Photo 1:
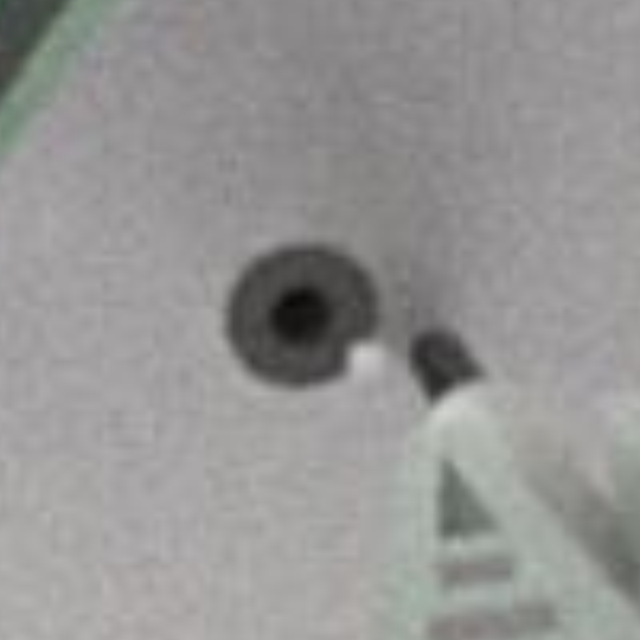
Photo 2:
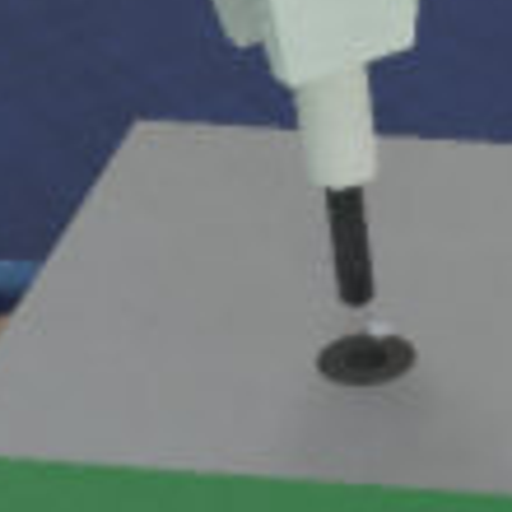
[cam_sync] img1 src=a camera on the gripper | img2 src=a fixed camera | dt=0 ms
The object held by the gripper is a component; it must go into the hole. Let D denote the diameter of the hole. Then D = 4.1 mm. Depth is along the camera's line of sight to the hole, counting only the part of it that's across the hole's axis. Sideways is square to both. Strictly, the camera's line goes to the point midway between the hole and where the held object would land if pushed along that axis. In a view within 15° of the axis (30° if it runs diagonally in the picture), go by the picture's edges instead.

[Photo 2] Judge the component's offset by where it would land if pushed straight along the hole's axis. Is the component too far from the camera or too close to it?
Too far from the camera, by 8.0 mm.
